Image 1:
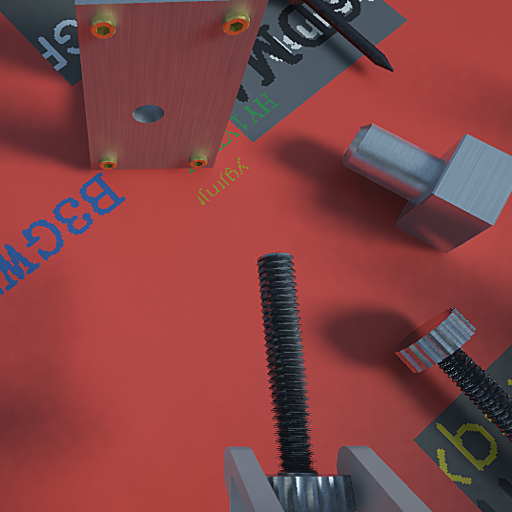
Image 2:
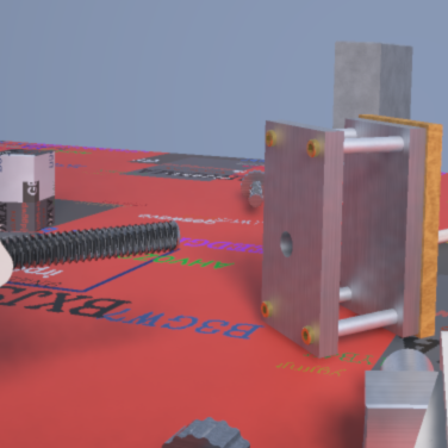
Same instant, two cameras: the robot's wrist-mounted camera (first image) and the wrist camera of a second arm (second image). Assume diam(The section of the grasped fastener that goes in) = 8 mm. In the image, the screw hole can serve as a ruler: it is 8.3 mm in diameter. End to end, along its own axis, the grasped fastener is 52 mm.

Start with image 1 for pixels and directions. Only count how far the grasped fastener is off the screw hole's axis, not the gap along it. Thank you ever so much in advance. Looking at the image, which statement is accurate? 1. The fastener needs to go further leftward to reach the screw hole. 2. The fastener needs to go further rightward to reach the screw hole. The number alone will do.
1
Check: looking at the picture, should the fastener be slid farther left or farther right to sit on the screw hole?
Farther left
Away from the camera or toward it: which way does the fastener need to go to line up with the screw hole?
away
